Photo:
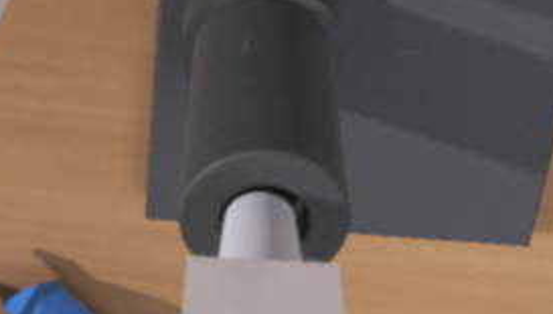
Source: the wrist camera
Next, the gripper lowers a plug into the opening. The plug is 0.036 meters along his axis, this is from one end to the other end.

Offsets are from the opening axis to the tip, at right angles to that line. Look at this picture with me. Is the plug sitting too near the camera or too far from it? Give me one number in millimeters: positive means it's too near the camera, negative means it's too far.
+1.7 mm
